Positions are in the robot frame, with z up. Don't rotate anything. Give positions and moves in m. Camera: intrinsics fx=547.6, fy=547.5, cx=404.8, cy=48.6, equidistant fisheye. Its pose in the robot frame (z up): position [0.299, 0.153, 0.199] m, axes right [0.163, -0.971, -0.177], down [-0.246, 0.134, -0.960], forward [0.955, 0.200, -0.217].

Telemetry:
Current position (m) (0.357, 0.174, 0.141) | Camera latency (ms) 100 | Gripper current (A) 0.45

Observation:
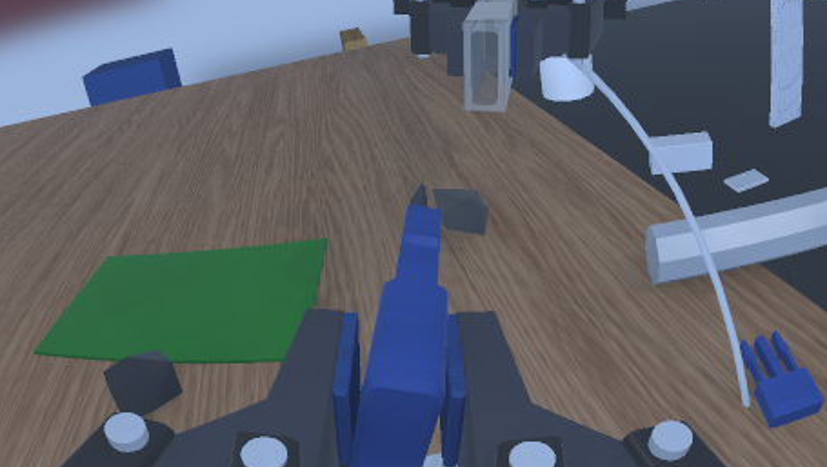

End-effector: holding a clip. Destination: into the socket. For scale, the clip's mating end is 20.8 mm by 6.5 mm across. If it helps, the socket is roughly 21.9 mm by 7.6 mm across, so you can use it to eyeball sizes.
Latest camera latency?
100 ms
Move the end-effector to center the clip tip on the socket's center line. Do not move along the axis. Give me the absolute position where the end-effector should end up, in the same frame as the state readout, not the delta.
(0.356, 0.167, 0.155)
